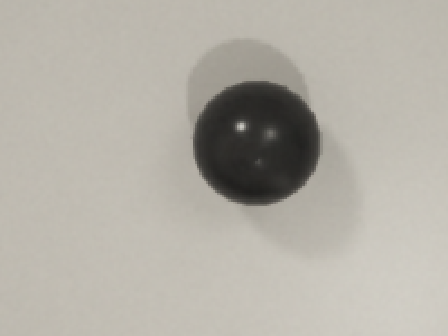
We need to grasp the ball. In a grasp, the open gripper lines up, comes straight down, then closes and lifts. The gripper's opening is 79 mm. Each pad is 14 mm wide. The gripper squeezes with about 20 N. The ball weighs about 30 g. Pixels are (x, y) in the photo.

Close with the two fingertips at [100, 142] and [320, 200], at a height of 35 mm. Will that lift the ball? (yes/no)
no
